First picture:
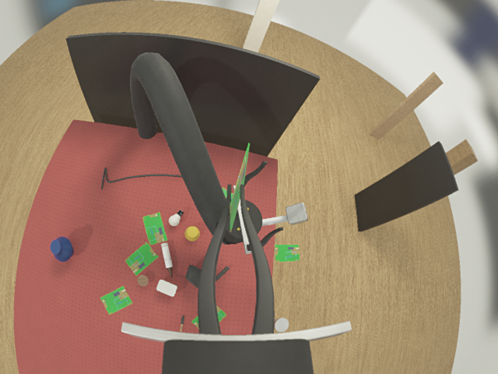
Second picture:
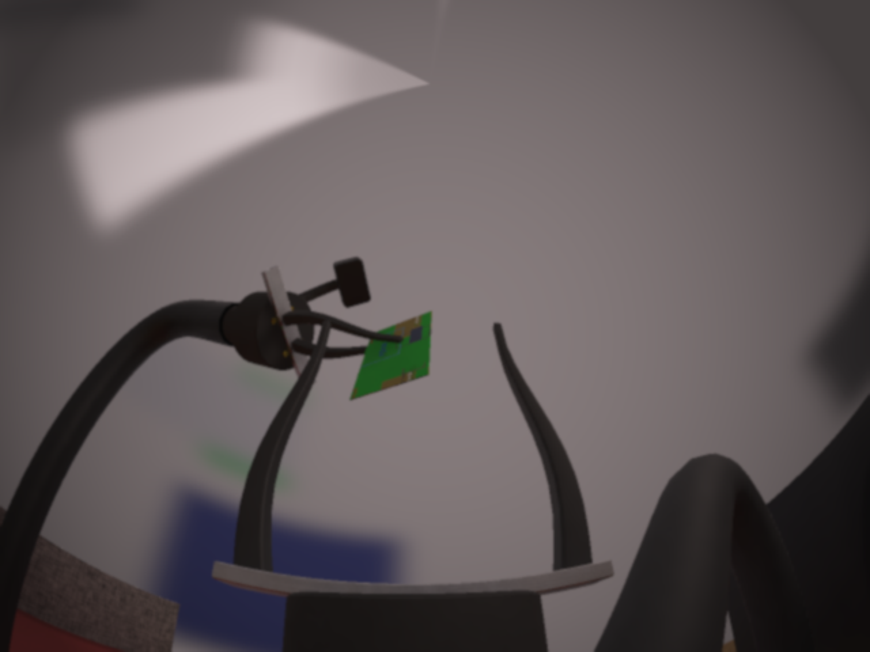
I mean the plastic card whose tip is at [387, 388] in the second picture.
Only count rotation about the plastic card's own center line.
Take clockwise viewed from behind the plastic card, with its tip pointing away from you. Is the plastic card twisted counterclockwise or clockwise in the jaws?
Clockwise
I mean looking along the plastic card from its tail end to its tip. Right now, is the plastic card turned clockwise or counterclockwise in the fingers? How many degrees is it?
15 degrees clockwise
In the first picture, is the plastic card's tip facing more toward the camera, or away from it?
Away
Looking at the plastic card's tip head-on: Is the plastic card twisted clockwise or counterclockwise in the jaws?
Counterclockwise
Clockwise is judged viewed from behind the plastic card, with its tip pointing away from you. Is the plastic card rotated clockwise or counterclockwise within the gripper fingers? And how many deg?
15 degrees clockwise
